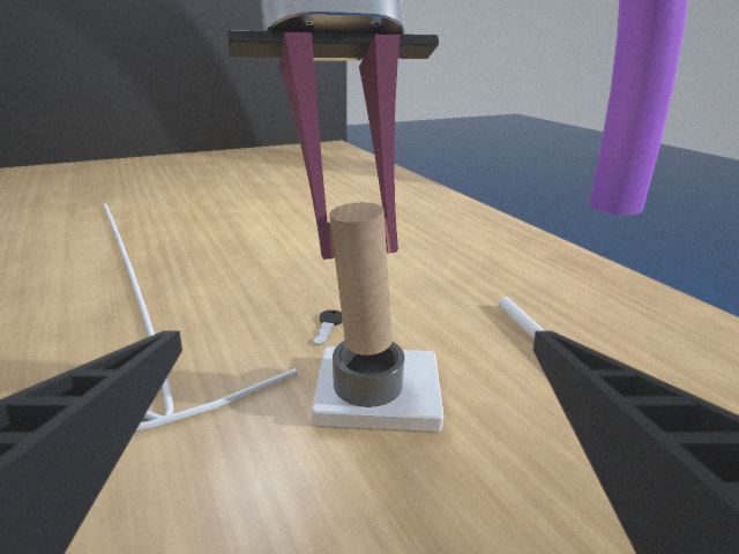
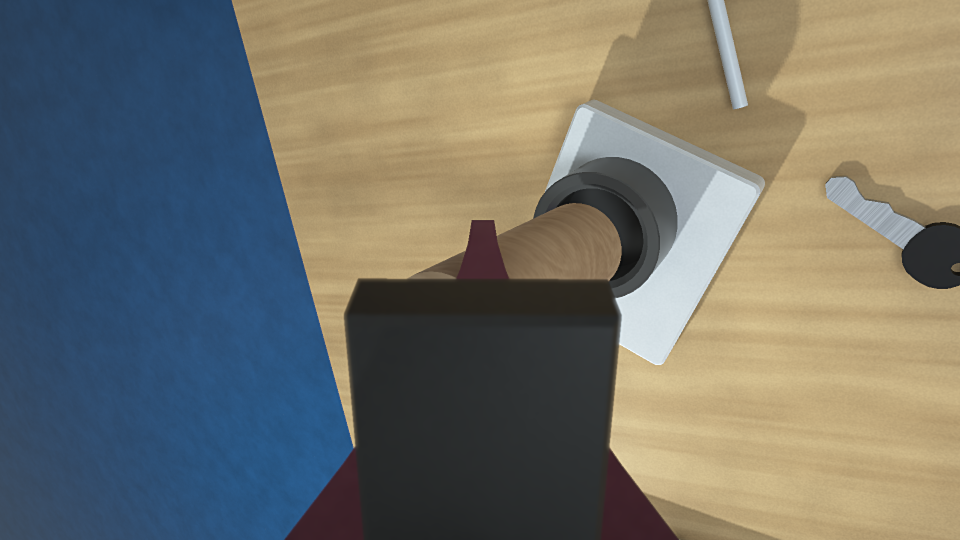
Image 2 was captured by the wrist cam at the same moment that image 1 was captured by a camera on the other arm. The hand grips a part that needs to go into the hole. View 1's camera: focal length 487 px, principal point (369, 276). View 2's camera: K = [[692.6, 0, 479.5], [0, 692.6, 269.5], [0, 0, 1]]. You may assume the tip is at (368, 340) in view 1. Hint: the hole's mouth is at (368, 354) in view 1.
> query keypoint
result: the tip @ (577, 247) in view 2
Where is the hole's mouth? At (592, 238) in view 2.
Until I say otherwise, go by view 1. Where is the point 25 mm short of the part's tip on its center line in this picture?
(365, 304)
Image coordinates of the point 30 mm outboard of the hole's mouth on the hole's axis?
(369, 312)
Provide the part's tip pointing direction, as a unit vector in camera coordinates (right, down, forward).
[0.08, 0.88, 0.47]
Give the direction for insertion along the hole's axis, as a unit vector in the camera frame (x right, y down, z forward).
[-0.02, 0.89, 0.45]
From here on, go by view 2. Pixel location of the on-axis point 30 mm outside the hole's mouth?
(555, 271)
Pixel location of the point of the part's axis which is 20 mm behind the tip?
(552, 263)
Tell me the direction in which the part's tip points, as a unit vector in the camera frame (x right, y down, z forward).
[0.48, -0.26, 0.84]
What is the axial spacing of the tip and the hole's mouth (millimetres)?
11.1
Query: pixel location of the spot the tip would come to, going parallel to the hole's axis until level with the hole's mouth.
(590, 236)
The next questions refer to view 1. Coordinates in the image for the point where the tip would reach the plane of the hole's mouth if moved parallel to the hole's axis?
(368, 355)
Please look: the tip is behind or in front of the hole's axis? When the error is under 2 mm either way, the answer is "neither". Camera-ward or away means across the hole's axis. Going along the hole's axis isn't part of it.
neither
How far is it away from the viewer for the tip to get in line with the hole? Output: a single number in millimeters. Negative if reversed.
0.9
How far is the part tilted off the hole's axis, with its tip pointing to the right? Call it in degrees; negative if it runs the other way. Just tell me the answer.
6
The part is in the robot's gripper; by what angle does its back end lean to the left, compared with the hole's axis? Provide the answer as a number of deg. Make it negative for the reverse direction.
6
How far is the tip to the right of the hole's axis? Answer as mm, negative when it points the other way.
-0.2
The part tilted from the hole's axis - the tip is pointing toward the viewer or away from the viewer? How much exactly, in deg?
2 degrees away
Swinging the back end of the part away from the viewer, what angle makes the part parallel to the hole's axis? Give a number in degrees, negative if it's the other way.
2
